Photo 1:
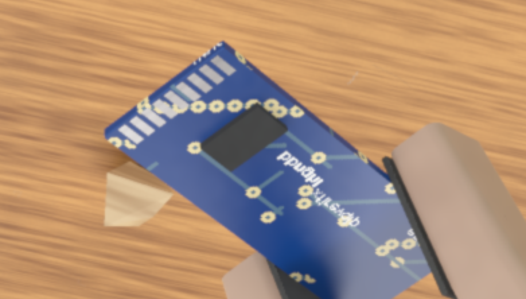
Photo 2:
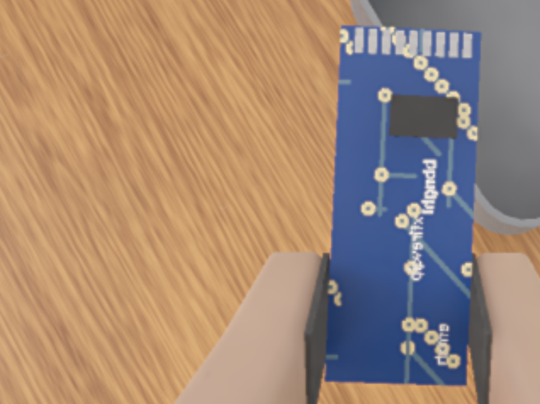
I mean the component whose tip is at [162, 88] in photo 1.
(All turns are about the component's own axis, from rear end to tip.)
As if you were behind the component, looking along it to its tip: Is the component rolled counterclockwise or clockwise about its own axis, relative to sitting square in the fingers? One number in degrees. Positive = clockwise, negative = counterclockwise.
0
